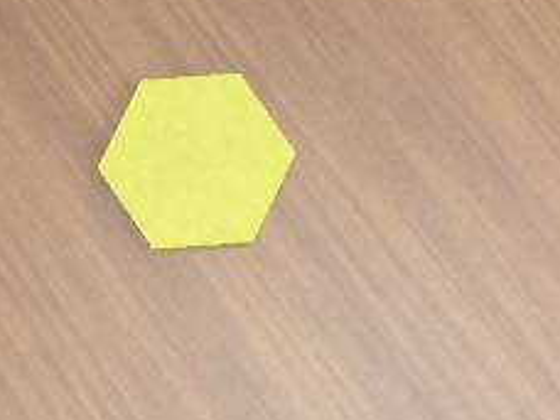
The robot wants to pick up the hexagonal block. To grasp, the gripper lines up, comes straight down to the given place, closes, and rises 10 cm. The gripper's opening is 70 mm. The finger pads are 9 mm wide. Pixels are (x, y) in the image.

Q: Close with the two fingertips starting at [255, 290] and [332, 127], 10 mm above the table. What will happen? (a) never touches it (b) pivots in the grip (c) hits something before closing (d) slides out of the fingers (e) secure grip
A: a
